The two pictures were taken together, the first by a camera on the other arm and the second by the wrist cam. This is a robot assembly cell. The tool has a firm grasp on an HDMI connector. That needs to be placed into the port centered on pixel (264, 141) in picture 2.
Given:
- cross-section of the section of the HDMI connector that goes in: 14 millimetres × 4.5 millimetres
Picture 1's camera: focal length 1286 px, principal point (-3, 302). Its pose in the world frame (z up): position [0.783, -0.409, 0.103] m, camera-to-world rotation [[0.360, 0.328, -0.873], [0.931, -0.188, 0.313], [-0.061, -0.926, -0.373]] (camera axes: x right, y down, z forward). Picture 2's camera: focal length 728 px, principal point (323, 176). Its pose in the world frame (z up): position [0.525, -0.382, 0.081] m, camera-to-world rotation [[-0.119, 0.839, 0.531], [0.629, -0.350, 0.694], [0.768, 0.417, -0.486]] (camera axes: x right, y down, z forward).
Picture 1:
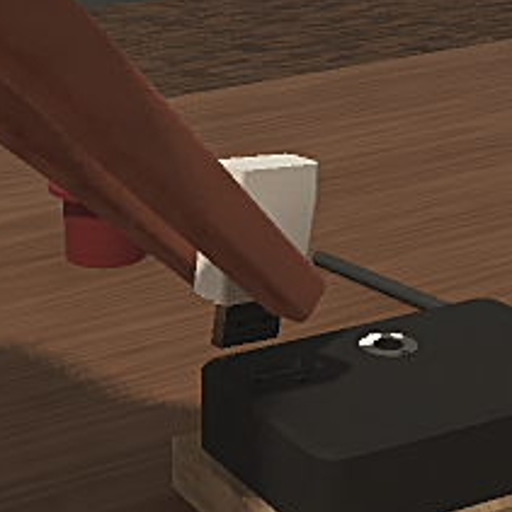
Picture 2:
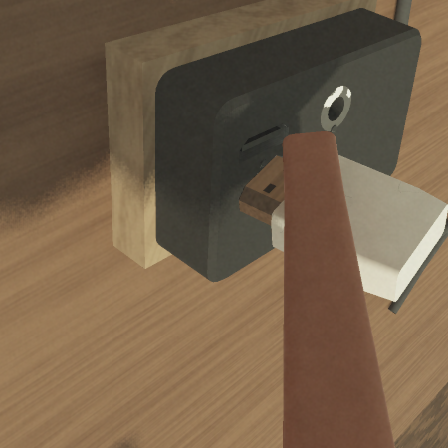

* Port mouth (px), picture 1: (285, 368)
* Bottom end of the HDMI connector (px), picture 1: (241, 339)
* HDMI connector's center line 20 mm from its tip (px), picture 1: (256, 234)
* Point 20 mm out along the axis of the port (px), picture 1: (287, 268)
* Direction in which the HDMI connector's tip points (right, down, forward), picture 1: [-0.07, 0.94, 0.33]
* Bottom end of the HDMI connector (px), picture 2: (260, 178)
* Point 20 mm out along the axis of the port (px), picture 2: (343, 184)
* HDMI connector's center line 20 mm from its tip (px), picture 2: (354, 221)
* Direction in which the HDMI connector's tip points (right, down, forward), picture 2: [-0.85, -0.37, 0.38]
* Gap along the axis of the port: 8.3 mm
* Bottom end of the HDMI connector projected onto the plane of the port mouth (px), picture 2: (229, 160)
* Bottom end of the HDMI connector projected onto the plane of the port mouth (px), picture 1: (240, 380)
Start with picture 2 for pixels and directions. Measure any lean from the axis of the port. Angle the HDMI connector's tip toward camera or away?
away
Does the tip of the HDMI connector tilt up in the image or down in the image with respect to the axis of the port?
Down
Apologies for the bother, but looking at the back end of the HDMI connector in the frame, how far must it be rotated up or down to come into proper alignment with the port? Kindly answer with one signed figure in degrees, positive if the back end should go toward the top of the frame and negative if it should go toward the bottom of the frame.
-4.9°
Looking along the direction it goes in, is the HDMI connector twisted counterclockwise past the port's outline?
Yes.
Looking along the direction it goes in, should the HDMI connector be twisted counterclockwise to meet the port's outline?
No.
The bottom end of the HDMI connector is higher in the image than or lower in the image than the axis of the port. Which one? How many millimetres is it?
6.6 mm lower
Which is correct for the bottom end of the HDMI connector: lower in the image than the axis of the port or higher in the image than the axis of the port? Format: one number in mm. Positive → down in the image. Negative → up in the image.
6.6
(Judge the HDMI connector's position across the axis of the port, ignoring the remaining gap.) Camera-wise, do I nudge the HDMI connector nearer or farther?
farther
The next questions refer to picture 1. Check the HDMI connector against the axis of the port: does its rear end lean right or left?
Right
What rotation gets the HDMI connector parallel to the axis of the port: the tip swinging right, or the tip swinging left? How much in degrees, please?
6.8° right
